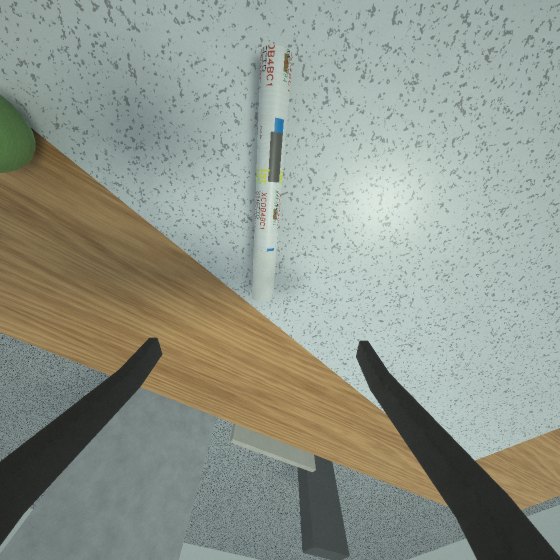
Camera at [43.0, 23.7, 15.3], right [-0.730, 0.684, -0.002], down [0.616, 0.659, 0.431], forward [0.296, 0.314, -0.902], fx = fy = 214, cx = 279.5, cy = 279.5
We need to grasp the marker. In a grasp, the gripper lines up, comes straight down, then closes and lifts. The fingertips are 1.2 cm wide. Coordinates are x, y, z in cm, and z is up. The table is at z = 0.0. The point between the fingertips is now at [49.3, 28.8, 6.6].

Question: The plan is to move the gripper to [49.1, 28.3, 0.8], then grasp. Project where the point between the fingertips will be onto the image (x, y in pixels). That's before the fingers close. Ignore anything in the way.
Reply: [262, 287]

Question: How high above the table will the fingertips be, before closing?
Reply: 0.8 cm

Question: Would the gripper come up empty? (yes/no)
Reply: no

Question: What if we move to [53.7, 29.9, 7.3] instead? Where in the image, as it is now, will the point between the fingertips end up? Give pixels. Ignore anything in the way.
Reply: [218, 406]

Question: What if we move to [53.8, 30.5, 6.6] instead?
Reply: [227, 401]

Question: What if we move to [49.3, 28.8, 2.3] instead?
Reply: [264, 304]

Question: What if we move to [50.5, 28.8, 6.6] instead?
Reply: [244, 359]
